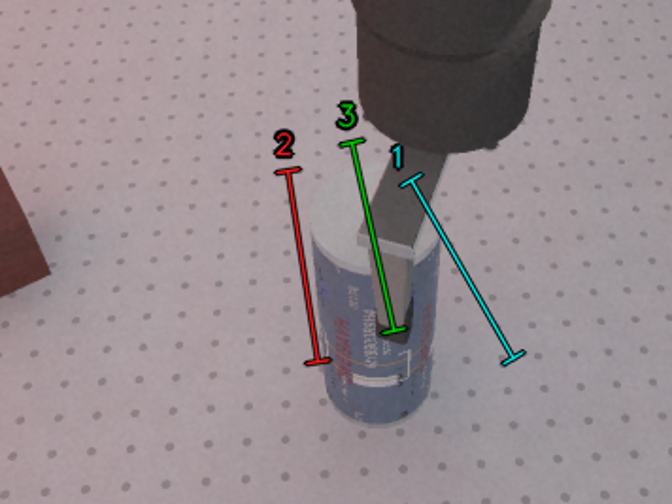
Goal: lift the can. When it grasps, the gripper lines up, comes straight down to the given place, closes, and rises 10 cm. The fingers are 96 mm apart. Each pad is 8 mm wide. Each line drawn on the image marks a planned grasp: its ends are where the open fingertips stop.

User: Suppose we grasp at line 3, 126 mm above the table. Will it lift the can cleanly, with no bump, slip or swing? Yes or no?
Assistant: Yes
